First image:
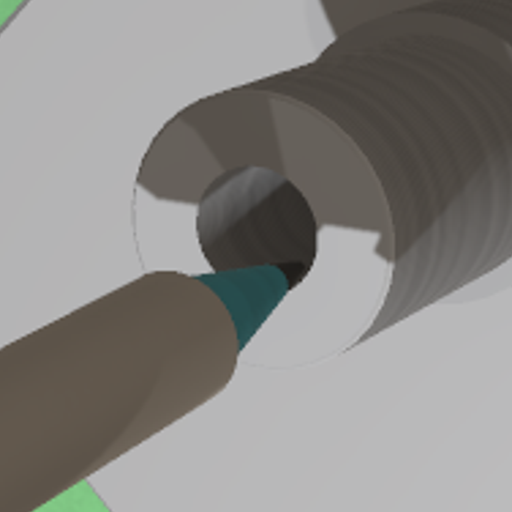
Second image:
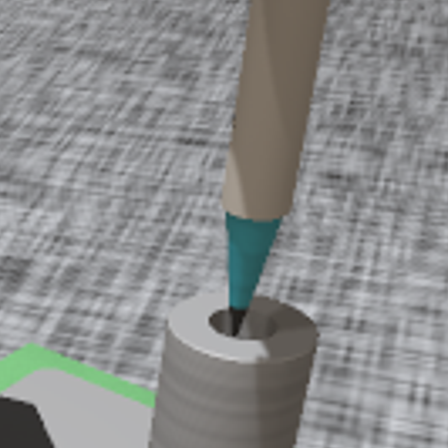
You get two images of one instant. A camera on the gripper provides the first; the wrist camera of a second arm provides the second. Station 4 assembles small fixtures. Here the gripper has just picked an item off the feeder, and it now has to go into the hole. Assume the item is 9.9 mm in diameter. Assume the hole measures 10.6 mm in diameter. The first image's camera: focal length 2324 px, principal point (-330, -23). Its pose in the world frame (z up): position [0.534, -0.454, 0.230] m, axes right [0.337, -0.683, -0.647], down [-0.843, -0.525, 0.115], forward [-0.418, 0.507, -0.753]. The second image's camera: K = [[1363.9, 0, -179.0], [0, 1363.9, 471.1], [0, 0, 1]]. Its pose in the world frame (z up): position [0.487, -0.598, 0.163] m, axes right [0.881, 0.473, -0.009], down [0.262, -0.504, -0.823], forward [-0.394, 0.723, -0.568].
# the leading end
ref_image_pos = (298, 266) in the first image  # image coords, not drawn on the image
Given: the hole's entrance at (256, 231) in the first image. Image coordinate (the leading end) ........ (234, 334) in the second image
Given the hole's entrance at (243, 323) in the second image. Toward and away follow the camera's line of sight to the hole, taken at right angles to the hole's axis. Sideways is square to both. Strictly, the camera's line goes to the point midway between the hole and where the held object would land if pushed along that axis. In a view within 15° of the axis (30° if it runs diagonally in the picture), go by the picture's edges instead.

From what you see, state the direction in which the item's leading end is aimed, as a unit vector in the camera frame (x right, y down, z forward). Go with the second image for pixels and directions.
[0.03, 0.81, 0.59]

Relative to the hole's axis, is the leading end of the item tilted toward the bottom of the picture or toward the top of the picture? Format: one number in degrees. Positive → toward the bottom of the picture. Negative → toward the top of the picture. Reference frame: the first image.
-2

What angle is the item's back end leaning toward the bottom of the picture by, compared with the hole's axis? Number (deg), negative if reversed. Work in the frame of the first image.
2

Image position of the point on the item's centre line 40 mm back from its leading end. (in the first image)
(46, 410)

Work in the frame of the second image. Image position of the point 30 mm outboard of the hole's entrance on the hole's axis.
(277, 138)

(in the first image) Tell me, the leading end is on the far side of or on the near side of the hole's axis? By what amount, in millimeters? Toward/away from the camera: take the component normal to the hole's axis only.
near side, 2.1 mm

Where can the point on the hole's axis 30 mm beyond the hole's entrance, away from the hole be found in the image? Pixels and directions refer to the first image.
(61, 315)

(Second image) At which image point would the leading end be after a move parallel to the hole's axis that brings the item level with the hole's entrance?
(234, 335)

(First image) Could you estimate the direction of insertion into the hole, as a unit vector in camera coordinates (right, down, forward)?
[0.65, -0.11, 0.75]

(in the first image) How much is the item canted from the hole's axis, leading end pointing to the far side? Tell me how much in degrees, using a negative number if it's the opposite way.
1

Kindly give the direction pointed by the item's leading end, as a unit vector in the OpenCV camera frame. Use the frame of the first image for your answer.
[0.62, -0.14, 0.77]

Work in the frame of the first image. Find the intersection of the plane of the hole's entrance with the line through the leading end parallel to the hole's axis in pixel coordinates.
(299, 266)

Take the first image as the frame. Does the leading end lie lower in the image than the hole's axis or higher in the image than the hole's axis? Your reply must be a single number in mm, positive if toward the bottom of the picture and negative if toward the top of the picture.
3.9

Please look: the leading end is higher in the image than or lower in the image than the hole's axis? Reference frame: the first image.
lower

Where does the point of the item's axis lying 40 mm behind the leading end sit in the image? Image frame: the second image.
(277, 79)

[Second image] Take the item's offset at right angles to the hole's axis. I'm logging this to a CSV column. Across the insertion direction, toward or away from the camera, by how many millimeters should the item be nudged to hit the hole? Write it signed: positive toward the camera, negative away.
-4.3

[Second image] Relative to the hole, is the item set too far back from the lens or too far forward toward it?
Too far forward toward the lens, 4.3 mm.
